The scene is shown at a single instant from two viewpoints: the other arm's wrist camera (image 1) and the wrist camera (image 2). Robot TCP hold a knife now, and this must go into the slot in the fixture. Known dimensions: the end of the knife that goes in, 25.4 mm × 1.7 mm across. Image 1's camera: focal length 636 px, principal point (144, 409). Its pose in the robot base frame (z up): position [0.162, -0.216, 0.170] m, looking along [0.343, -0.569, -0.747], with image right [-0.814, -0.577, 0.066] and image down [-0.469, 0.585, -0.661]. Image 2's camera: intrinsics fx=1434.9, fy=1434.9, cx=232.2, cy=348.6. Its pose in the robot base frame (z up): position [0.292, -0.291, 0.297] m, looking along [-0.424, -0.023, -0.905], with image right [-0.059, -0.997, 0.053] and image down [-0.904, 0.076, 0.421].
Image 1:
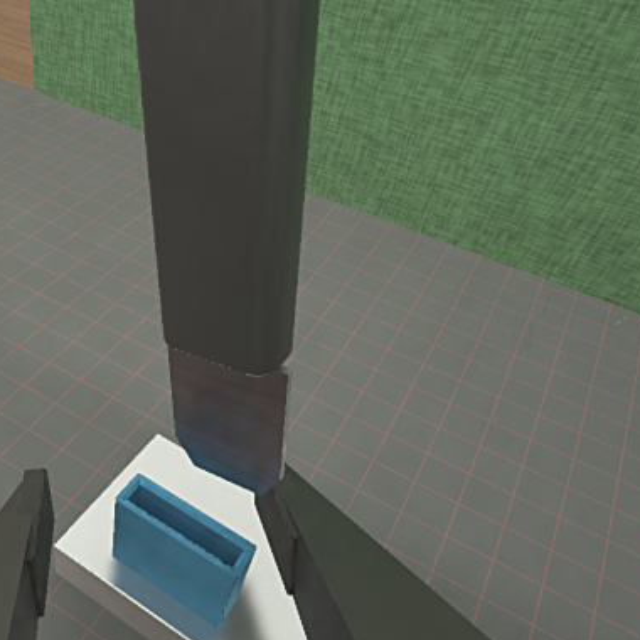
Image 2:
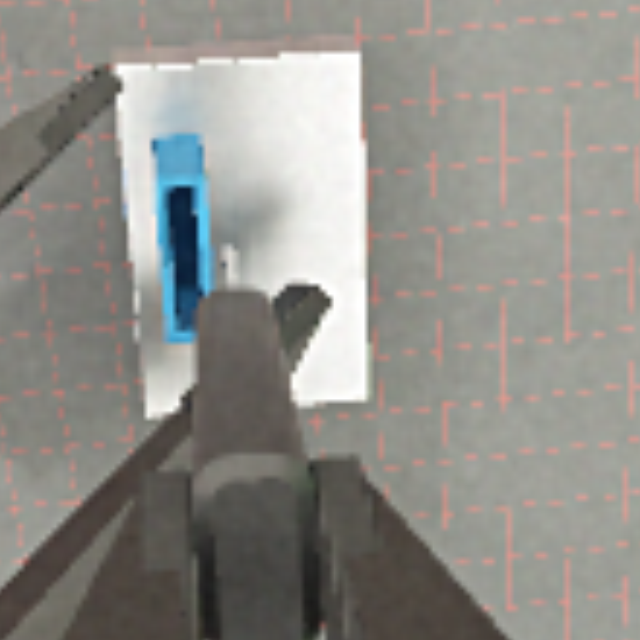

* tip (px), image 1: (227, 479)
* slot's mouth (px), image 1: (184, 522)
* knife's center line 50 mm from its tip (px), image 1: (225, 286)
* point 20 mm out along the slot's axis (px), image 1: (195, 471)
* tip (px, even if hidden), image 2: (232, 305)
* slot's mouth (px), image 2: (185, 261)
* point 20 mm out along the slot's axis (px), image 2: (188, 303)
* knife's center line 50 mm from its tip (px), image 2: (239, 379)
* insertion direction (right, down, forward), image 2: [-0.05, -0.42, 0.91]
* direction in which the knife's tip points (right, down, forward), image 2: [-0.02, -0.25, 0.97]
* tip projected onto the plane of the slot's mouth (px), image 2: (229, 280)
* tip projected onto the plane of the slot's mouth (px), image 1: (219, 509)
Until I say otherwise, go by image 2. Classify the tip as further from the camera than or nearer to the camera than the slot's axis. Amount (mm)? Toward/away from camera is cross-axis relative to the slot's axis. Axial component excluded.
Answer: further, 5 mm
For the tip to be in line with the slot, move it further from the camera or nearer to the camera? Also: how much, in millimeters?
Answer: nearer, 5 mm
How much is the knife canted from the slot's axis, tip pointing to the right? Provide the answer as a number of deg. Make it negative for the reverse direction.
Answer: 1
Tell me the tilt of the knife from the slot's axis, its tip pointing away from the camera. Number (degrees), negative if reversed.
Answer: 11
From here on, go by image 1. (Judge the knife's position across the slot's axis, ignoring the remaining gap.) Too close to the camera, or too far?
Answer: Too far.
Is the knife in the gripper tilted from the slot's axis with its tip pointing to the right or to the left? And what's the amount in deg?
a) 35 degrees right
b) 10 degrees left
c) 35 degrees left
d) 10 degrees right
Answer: d
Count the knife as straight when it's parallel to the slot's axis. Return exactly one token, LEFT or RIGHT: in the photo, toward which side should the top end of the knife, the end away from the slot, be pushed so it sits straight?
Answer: RIGHT
